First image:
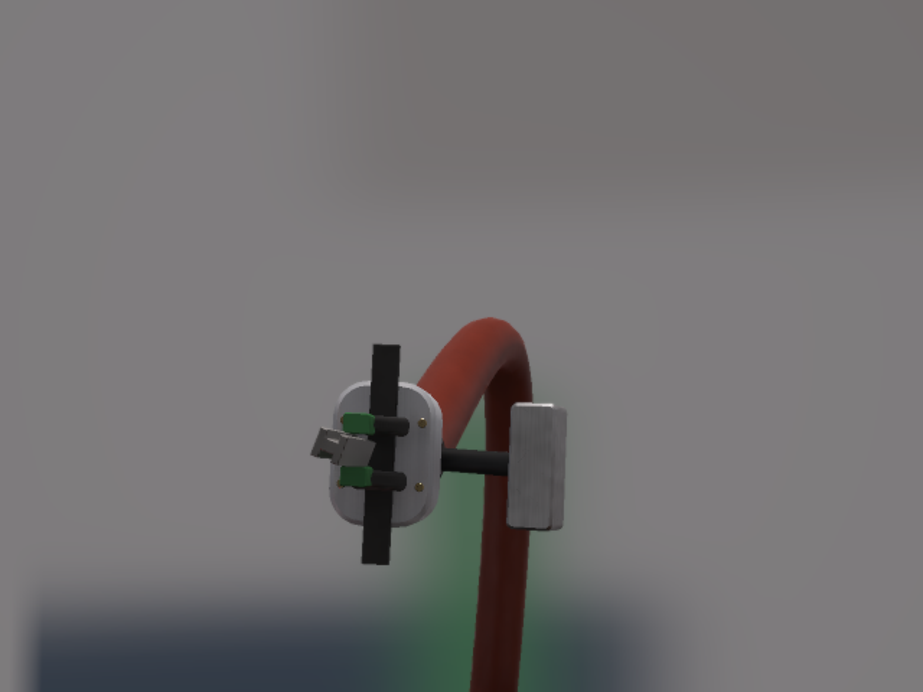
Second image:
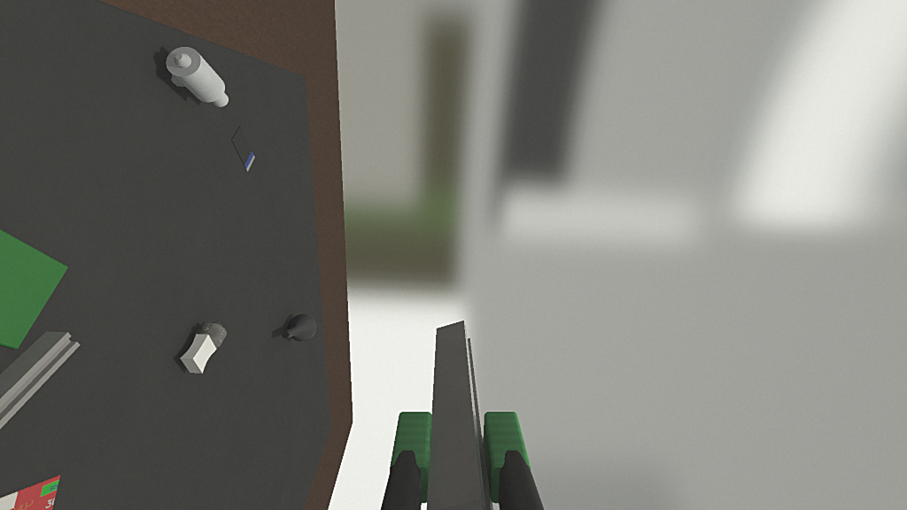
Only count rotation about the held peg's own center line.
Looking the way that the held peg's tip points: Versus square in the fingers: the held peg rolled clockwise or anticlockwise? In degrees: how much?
anticlockwise, 18 degrees
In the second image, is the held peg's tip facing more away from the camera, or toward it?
away
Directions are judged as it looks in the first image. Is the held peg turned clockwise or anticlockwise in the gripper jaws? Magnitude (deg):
clockwise, 18 degrees
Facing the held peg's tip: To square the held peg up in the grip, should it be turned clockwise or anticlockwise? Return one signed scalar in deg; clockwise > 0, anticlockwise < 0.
-18
